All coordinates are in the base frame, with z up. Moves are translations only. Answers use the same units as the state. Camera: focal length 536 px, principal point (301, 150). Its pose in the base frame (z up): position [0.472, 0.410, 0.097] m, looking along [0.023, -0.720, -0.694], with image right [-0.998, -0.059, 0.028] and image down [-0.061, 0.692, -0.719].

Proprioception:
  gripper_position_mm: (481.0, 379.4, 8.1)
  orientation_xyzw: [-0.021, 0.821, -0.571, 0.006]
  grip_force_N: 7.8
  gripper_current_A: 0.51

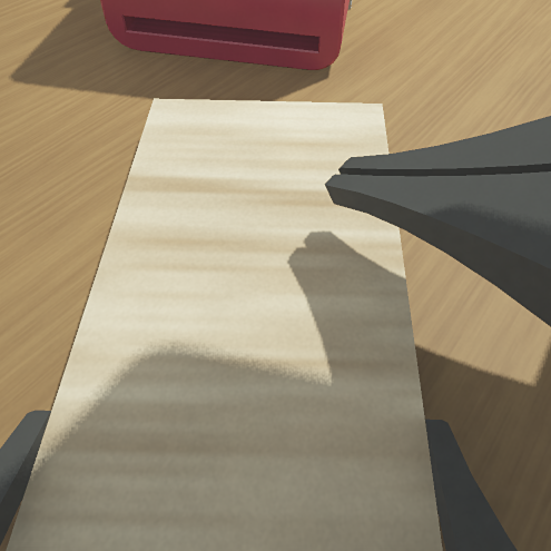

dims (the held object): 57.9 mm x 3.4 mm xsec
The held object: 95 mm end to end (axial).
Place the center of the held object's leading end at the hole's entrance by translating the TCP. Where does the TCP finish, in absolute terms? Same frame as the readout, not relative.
(498.8, 347.3, 8.3)

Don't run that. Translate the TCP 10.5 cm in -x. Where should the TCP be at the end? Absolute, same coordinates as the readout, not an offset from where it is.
(376.0, 379.4, 8.1)
